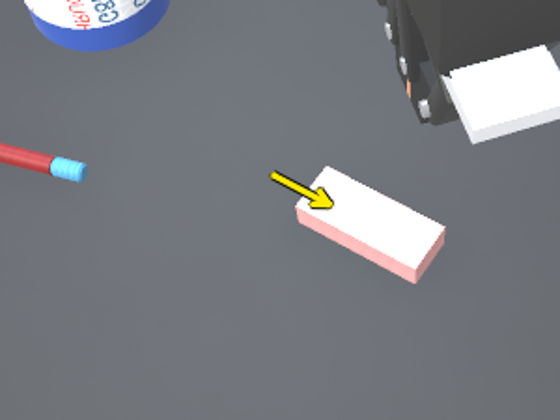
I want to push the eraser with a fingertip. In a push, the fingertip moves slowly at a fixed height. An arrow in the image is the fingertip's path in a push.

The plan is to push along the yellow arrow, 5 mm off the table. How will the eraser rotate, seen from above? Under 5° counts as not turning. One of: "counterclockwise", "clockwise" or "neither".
neither
